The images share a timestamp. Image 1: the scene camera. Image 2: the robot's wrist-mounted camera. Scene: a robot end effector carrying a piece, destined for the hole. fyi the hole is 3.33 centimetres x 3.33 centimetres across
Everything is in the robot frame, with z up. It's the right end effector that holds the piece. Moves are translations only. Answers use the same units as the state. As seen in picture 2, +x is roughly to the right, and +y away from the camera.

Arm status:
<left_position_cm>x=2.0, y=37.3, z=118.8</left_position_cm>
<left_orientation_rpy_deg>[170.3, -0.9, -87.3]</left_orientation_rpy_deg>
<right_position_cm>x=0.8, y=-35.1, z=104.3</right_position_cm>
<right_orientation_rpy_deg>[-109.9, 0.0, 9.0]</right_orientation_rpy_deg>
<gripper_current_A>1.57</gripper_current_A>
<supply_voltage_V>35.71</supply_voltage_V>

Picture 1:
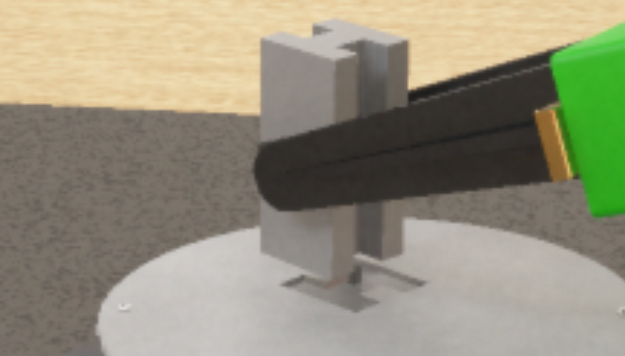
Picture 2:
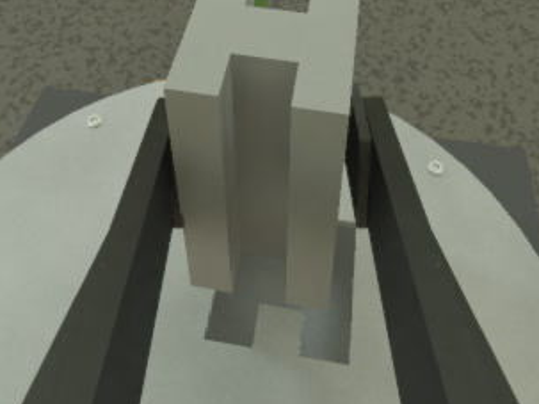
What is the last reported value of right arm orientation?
[-109.9, 0.0, 9.0]

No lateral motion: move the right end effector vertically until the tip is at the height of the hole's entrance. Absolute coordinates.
x=0.8, y=-35.1, z=103.3
